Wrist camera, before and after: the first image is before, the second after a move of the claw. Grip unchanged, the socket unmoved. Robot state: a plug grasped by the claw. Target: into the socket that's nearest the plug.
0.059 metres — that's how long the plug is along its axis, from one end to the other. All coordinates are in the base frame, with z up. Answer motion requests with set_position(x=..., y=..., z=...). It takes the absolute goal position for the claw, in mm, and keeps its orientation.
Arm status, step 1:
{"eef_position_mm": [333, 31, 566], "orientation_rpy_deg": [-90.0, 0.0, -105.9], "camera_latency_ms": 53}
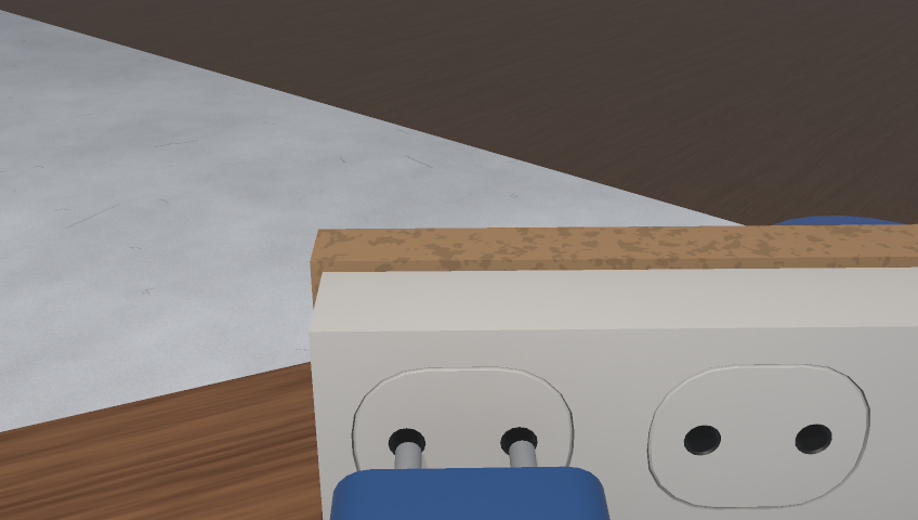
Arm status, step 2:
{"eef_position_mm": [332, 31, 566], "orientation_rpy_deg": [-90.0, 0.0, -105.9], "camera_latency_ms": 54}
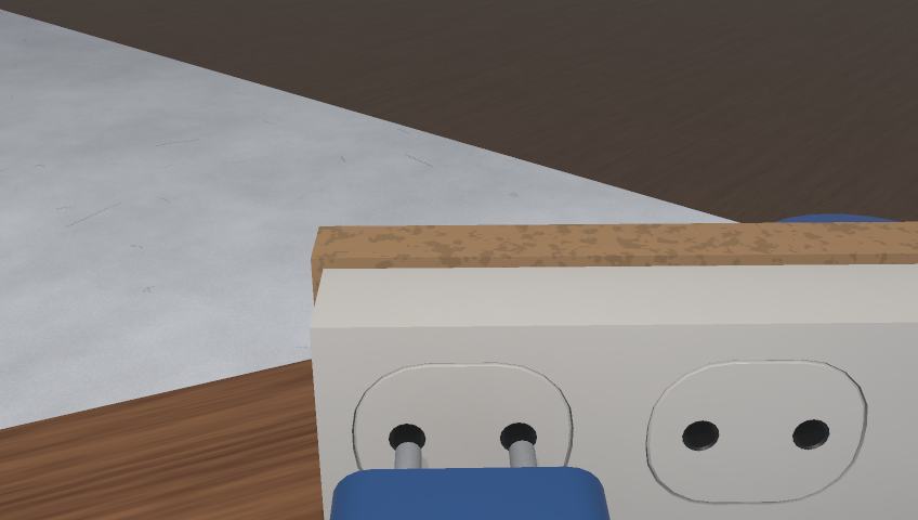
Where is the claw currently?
[332, 31, 566]

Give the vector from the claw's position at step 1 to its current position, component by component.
[-1, 0, 0]

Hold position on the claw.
set_position(x=332, y=31, z=566)
